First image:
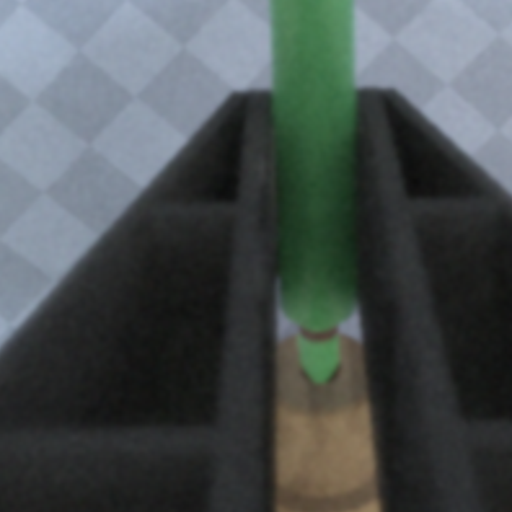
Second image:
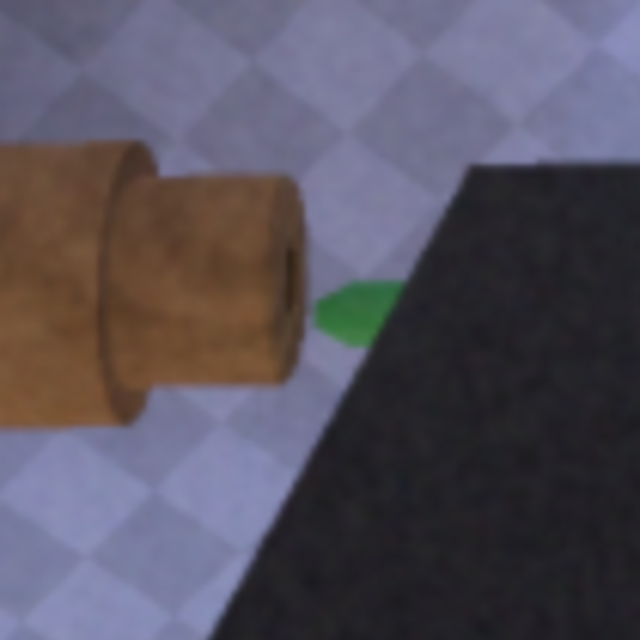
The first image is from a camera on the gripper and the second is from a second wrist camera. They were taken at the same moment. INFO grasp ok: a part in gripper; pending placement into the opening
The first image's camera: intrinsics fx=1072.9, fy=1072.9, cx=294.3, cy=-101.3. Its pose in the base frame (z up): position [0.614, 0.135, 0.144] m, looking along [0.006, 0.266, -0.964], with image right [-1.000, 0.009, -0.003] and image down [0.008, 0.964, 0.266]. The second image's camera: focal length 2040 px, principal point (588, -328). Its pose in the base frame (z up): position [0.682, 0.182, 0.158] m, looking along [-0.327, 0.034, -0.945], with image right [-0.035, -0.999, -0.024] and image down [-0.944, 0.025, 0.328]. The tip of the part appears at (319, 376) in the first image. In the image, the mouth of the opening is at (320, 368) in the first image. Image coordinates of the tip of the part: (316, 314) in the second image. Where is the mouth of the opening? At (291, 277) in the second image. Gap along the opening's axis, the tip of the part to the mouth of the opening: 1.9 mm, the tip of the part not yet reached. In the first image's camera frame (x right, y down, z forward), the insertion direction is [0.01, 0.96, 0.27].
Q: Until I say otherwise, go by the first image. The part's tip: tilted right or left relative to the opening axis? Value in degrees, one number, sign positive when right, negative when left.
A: 1
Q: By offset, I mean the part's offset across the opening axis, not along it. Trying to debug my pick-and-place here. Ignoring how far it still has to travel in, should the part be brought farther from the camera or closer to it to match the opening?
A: Farther
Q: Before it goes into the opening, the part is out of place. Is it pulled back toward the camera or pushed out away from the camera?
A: Pulled back
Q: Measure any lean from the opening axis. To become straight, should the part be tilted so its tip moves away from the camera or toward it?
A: It should be tilted so its tip moves toward the camera.
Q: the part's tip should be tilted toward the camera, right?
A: yes
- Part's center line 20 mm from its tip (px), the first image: (315, 181)
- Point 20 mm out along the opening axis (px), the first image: (318, 175)
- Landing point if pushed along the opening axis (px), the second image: (281, 315)
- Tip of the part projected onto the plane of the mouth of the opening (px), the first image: (320, 394)
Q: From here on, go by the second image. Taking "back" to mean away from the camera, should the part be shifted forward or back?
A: back
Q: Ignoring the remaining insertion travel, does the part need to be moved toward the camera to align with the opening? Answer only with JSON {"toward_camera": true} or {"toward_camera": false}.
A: {"toward_camera": false}
